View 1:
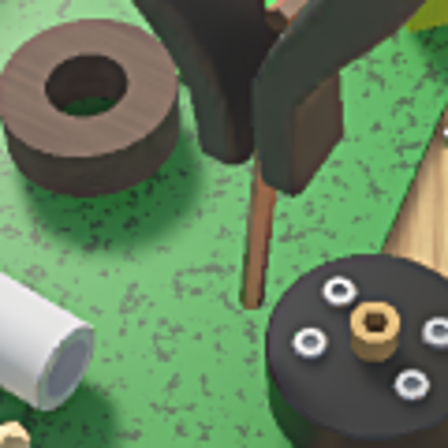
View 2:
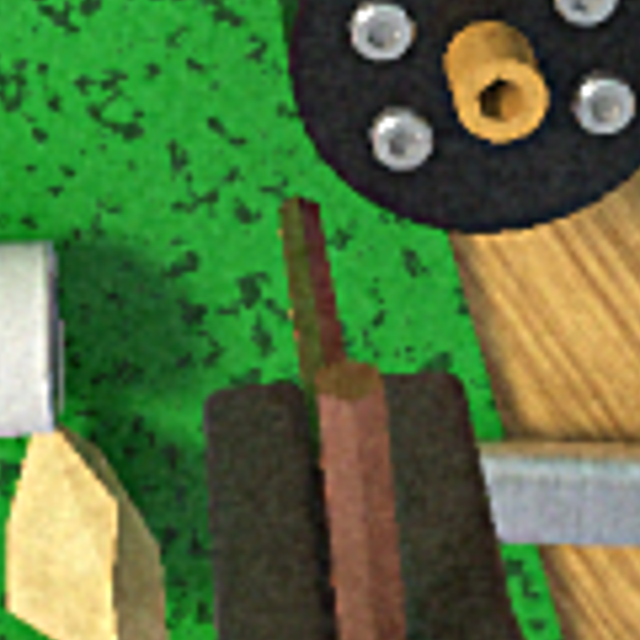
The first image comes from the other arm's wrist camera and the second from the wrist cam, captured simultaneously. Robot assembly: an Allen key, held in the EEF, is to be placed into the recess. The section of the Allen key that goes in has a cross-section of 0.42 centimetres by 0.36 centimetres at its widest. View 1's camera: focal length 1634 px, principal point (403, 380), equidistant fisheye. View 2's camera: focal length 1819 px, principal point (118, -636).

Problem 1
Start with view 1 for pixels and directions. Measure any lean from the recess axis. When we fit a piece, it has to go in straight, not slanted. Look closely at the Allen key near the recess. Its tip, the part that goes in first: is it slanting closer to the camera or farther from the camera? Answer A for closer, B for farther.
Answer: A

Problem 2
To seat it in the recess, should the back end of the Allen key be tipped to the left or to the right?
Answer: left

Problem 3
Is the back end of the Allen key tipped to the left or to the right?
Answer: right

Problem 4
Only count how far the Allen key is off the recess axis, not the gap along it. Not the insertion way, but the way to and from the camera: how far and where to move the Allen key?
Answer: 2.4 mm closer to the camera

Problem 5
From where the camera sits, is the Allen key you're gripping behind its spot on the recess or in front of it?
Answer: Behind

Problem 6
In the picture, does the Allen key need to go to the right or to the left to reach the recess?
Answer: It needs to go to the right.

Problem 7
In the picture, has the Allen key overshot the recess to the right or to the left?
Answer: It has overshot to the left.

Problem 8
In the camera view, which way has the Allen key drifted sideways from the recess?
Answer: To the left
